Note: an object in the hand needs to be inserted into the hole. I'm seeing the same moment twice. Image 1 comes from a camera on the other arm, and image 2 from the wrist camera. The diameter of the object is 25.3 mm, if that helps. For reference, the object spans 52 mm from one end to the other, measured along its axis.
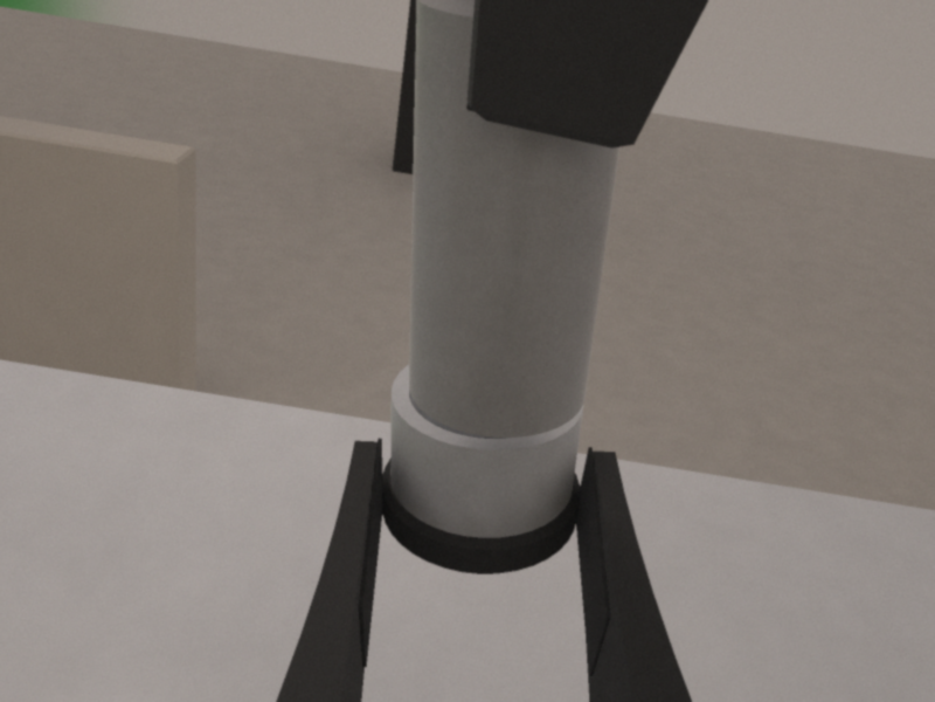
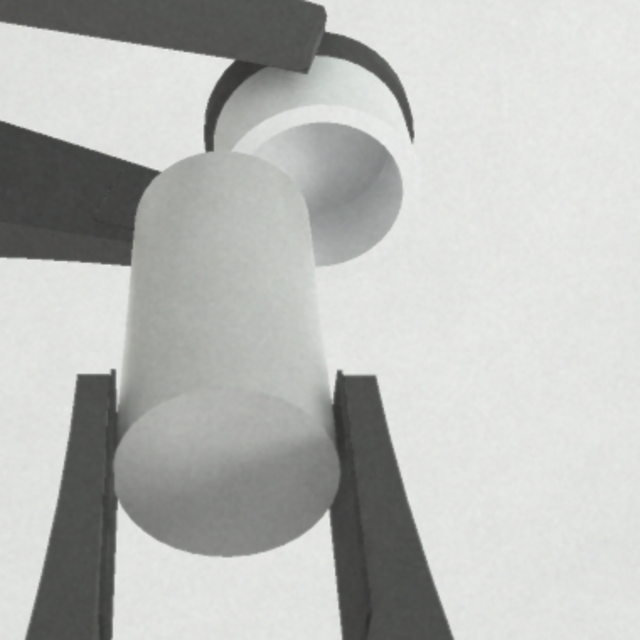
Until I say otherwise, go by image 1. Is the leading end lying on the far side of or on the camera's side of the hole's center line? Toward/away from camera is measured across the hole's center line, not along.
Camera's side
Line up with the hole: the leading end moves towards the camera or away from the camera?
Away
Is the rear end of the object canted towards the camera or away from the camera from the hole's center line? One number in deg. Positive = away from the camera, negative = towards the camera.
-1
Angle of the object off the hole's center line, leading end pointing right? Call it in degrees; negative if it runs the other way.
0
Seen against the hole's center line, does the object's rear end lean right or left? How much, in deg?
0°
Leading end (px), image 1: (497, 385)
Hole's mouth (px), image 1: (487, 393)
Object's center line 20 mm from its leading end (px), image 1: (507, 258)
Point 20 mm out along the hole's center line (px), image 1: (495, 282)
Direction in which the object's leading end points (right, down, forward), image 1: [-0.05, 0.86, 0.51]
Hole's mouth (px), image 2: (318, 197)
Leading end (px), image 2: (222, 227)
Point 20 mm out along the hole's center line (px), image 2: (331, 270)
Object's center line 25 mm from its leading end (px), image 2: (223, 331)
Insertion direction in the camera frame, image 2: [-0.01, -0.54, 0.84]
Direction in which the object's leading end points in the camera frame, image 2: [0.00, -0.54, 0.84]
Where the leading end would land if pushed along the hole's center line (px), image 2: (220, 189)
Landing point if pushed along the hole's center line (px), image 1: (492, 447)
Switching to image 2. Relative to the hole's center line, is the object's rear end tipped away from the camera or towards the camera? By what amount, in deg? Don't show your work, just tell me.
0°
